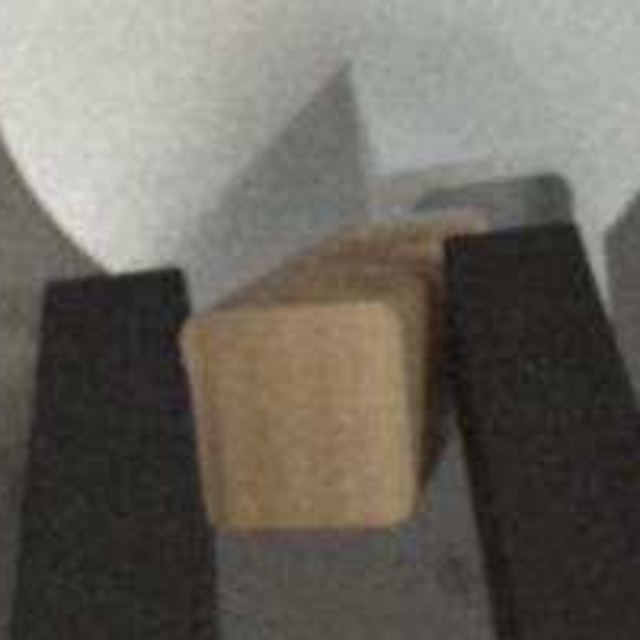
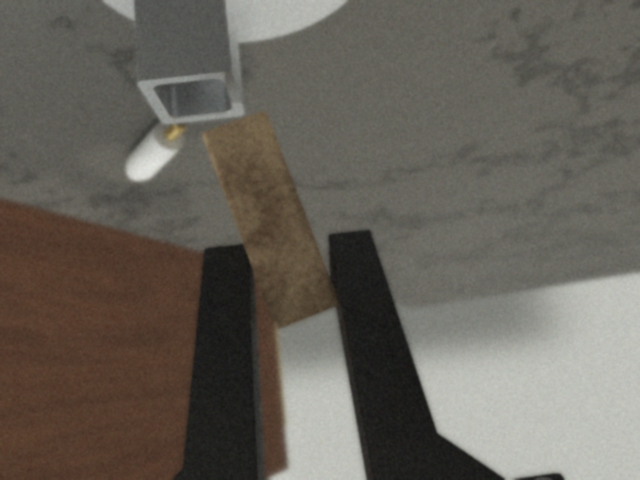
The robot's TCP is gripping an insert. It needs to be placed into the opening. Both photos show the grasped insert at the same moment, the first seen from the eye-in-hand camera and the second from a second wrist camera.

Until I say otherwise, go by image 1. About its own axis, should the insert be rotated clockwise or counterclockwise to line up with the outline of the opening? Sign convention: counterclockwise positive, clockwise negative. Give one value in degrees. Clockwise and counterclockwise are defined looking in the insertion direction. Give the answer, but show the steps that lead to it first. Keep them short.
Across its tip, its midline runs from (409, 221) to (422, 381)
Matched to the opening, that would run from (406, 221) to (425, 381)
So it's rolled about 2° clockwise
Answer: 2

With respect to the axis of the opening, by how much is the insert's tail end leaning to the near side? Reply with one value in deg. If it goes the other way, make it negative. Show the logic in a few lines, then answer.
Tip at (415, 301)
30 mm back along its center line: (326, 388)
If it were straight, that would be at (465, 471)
The difference has a component of 115.1 px to the near side
At about 15.5 px/mm, that's 115.1 / 15.5 = 7.4 mm
Its tail end leans asin(7.4 / 30) = 14° that way, so its tip points to the far side
Answer: 14

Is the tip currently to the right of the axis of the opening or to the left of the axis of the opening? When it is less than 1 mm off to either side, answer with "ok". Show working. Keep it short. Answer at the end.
Tip at (415, 301), opening at (498, 259)
Gap along the axis ≈ 7.2 mm
Pushed straight in, it lands at (407, 271)
Its miss has a component of 90.0 px left
Scale that way ≈ 12.49 px/mm
Offset = 90.0 / 12.49 = 7.2 mm
Answer: left

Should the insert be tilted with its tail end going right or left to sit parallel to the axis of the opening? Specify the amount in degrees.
11 degrees right
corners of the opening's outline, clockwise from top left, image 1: (409, 194), (569, 170), (584, 321), (429, 345)
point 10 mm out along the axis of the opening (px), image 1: (517, 301)
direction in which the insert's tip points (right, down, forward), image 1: [0.18, -0.14, 0.97]
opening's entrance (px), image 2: (194, 100)
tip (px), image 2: (236, 130)
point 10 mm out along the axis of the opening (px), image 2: (198, 148)
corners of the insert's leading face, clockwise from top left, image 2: (200, 132), (266, 109), (267, 128), (209, 148)
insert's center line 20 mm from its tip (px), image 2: (274, 229)
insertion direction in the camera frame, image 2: [-0.12, -0.96, 0.24]
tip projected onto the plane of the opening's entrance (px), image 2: (233, 96)
